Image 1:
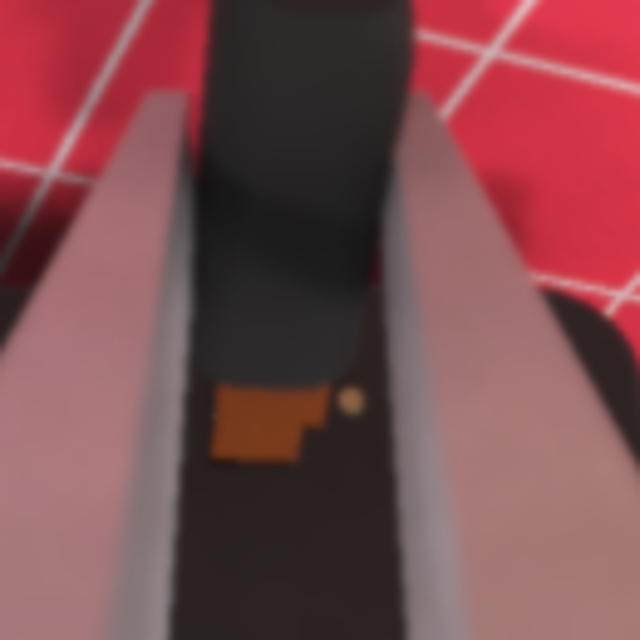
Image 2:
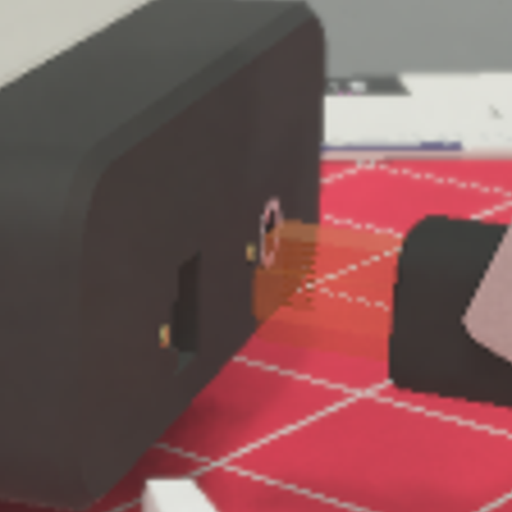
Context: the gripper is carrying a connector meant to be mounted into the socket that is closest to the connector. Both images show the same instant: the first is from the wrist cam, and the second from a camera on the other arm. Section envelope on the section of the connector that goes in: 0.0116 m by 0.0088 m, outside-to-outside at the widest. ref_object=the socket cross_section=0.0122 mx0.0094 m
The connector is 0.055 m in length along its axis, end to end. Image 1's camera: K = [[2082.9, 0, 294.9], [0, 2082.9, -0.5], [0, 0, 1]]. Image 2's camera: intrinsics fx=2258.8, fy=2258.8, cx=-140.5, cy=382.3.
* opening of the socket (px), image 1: (251, 401)
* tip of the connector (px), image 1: (254, 397)
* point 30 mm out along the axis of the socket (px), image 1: (263, 199)
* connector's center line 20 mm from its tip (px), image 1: (275, 256)
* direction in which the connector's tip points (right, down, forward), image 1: [-0.09, 0.67, 0.74]
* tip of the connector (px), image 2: (269, 279)
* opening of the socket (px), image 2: (188, 311)
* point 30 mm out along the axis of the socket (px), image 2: (466, 345)
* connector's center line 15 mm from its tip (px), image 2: (407, 300)
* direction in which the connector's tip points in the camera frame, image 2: [-0.88, -0.16, 0.45]
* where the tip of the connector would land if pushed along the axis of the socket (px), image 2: (189, 270)
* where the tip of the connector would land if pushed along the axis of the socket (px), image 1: (251, 450)
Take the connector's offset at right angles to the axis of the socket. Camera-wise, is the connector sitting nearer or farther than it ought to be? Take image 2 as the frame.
nearer
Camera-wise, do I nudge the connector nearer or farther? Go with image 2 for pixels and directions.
farther
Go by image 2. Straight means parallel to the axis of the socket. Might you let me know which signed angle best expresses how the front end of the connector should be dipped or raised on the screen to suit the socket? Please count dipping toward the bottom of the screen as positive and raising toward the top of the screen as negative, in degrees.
+2°
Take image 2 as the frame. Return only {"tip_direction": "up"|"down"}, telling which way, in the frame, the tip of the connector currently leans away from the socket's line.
{"tip_direction": "up"}
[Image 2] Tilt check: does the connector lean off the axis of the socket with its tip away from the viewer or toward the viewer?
away
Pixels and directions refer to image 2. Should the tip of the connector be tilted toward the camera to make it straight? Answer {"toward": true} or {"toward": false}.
{"toward": true}
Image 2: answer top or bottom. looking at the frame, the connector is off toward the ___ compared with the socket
top
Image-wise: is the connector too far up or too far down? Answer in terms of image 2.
Too far up
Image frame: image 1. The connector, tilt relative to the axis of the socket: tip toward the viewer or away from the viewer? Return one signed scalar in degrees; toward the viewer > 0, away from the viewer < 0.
1
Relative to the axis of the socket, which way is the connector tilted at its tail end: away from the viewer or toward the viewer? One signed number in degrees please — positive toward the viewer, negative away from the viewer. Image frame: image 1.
-1
